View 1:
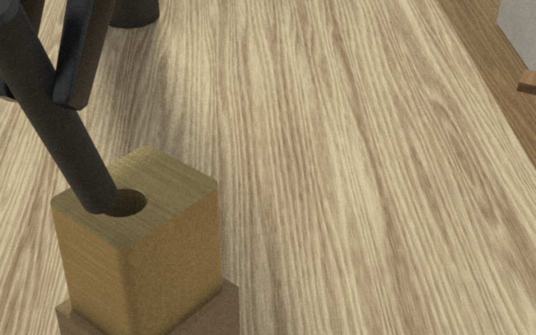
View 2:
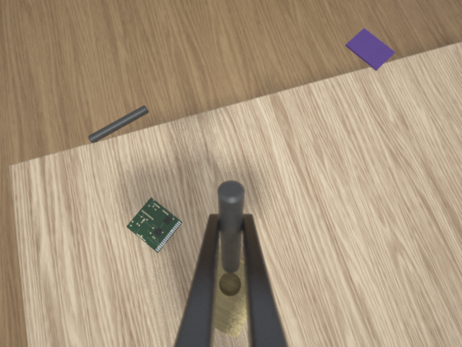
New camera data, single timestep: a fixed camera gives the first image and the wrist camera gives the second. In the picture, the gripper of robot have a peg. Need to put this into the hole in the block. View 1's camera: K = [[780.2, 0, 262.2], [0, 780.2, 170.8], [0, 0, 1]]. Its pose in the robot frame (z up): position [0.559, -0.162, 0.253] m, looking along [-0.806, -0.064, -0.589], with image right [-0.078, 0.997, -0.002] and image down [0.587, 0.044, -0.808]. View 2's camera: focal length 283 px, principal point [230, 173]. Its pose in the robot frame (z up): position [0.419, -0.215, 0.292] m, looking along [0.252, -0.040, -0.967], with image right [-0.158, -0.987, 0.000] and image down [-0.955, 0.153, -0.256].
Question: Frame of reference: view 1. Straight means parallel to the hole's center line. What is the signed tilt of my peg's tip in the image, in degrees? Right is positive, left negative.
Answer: 11°

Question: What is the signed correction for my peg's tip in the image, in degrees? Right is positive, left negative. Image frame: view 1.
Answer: -11°
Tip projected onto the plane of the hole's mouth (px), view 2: [230, 264]
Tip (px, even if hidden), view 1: [101, 199]
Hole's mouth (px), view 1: [122, 201]
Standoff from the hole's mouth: 9 mm
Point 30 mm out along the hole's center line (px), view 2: [229, 292]
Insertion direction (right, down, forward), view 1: [0.00, 0.81, 0.59]
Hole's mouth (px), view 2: [230, 284]
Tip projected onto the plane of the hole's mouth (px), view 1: [105, 226]
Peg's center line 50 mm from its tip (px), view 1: [30, 75]
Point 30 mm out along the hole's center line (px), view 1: [109, 104]

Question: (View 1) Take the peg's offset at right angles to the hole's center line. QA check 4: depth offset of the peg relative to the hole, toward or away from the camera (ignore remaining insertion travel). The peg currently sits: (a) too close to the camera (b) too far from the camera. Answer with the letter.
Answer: a

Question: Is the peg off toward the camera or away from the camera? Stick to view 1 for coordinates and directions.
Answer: toward the camera
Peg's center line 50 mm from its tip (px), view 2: [231, 218]

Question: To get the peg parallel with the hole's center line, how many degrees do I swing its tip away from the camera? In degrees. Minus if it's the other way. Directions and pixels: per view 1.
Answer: -21

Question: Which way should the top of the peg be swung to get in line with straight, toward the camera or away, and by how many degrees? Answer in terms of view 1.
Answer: Away from the camera, 21°
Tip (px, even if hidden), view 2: [230, 265]

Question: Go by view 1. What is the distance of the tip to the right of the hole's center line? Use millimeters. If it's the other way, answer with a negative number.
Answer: -5

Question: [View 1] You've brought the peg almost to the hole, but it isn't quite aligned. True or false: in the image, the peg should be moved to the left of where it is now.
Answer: False

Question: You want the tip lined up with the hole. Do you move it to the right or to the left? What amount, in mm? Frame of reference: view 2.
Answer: 0 mm

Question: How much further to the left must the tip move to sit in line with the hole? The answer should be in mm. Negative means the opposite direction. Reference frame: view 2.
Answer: 0

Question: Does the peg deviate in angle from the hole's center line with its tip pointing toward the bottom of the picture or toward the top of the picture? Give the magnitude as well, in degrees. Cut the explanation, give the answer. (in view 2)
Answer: Down, 24°

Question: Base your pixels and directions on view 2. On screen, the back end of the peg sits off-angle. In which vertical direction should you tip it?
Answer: Down
